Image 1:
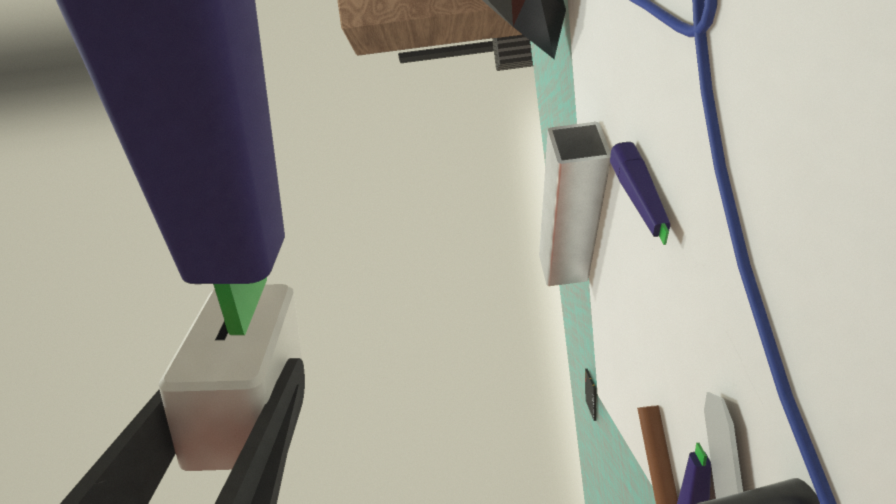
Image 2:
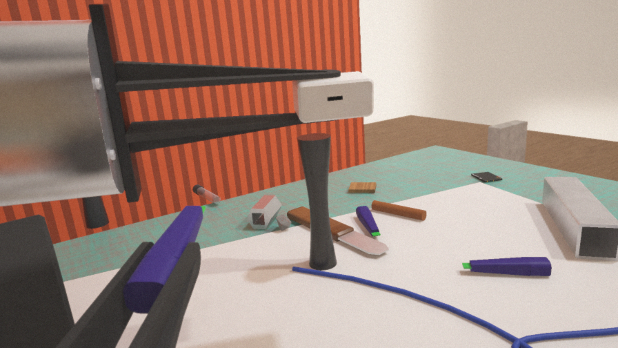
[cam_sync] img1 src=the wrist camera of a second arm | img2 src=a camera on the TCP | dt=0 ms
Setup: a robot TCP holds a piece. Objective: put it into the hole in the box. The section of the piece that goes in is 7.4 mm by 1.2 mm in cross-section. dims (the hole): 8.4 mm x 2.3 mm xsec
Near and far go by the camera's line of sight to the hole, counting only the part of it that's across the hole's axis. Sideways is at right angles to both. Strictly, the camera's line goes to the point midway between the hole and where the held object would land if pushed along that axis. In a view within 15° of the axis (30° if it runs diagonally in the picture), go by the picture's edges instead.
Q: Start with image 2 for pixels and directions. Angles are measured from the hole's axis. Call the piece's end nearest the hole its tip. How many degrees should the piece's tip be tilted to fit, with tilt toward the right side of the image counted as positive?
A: -9.0°

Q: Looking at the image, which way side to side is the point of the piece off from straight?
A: Right

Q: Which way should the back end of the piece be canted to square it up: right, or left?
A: It should be canted right.

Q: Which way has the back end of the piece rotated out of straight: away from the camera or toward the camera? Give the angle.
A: Toward the camera, 3.5°

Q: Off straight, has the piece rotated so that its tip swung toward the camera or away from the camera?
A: Away from the camera

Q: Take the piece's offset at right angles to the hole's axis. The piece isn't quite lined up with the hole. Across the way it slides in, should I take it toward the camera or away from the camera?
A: toward

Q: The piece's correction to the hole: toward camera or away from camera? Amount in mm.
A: Toward camera, 17 mm.

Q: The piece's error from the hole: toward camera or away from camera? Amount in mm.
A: Away from camera, 17 mm.

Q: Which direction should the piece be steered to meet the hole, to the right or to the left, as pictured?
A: It should be steered to the right.
